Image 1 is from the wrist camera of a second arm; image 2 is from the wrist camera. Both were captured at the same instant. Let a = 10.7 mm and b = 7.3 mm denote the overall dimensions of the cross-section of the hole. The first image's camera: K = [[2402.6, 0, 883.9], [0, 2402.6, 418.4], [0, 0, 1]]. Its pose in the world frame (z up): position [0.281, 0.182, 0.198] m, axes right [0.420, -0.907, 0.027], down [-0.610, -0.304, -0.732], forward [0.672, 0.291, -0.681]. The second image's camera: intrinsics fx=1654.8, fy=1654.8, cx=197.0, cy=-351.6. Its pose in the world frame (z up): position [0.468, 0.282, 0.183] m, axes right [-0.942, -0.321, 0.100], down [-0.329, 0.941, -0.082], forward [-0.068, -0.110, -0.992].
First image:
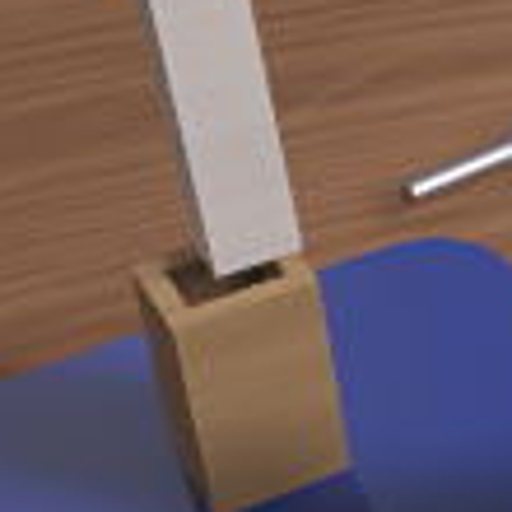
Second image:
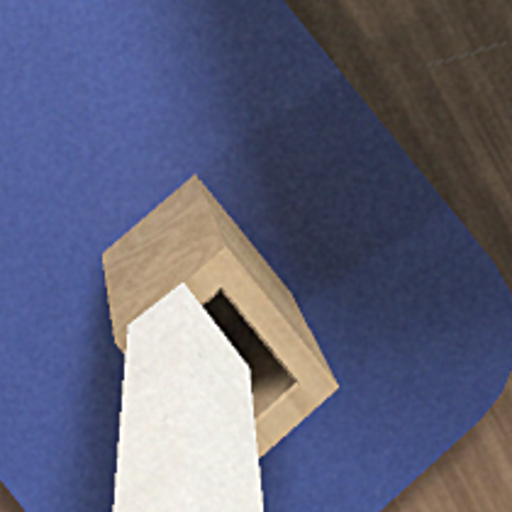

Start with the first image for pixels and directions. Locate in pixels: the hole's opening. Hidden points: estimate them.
(223, 272)
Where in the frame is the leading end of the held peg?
(250, 249)
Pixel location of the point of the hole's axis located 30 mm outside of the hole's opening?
(174, 37)
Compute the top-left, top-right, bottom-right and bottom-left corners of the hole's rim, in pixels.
(163, 270), (257, 238), (284, 274), (188, 307)
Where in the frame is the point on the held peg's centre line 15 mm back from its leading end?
(222, 129)
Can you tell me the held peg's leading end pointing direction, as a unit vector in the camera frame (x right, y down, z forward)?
[0.03, 0.79, 0.61]
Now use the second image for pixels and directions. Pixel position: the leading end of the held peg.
(188, 346)
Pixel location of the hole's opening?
(227, 365)
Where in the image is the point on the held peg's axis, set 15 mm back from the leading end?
(189, 423)
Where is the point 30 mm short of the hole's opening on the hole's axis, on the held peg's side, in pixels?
(277, 511)
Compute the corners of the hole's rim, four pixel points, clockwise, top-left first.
(158, 345), (221, 291), (296, 384), (233, 439)
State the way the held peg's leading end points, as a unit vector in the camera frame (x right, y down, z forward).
[-0.01, 0.01, 1.00]
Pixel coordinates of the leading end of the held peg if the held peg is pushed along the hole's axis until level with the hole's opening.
(188, 344)
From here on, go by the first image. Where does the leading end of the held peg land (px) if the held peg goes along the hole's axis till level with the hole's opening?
(250, 253)
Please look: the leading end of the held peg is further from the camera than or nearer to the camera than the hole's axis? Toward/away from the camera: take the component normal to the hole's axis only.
further
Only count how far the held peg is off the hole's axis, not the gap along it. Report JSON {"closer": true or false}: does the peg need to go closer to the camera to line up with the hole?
{"closer": true}
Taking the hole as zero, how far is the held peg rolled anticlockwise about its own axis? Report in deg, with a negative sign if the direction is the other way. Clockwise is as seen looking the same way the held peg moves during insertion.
-1.2
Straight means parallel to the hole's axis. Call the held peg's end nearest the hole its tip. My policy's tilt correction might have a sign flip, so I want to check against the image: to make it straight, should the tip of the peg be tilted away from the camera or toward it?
The tip should be tilted away from the camera.
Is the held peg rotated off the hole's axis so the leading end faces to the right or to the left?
right
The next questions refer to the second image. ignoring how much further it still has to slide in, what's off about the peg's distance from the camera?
it's too close
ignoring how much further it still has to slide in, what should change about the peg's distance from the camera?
make it farther
